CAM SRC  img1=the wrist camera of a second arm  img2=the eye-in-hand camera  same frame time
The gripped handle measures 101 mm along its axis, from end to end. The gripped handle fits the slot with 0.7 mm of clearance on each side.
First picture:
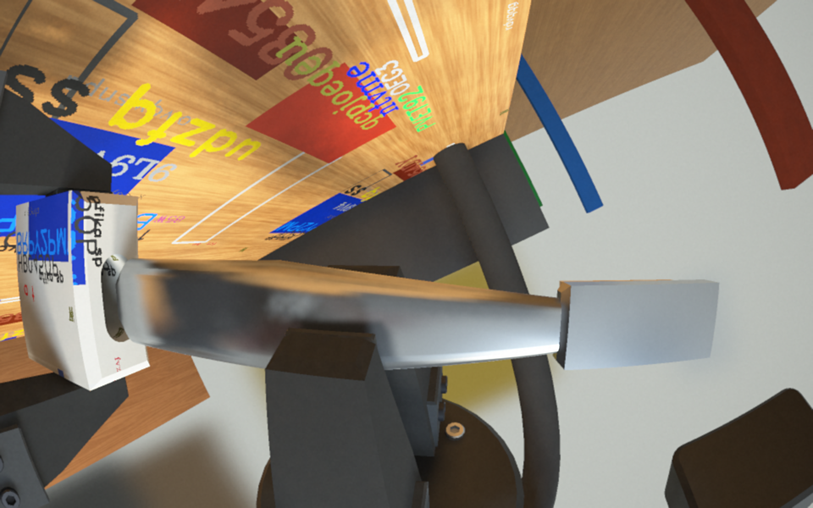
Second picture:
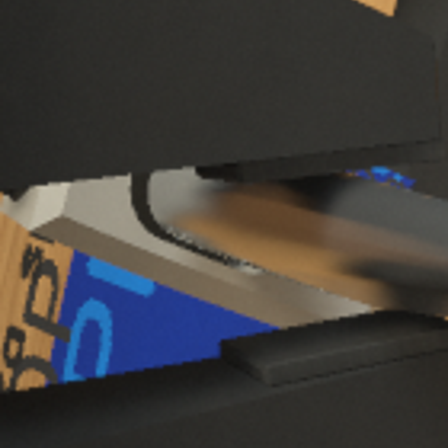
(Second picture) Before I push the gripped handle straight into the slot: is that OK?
Yes. It's lined up and straight, so slide it straight in.
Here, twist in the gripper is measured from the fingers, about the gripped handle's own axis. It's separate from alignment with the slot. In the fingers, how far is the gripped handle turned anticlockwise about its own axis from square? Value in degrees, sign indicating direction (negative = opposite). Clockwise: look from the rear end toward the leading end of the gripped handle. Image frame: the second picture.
-25
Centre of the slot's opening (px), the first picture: x=119, y=298
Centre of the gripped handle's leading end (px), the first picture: x=125, y=299
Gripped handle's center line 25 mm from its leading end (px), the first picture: x=217, y=311
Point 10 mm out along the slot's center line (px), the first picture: x=148, y=302
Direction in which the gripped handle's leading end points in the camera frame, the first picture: [-0.99, -0.01, 0.16]
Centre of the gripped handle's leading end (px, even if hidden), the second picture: x=218, y=209
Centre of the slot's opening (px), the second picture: x=213, y=208
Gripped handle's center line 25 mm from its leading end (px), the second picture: x=293, y=225
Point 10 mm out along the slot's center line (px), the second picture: x=239, y=213
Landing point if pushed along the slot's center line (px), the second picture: x=213, y=208
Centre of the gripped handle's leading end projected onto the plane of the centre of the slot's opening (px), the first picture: x=119, y=298
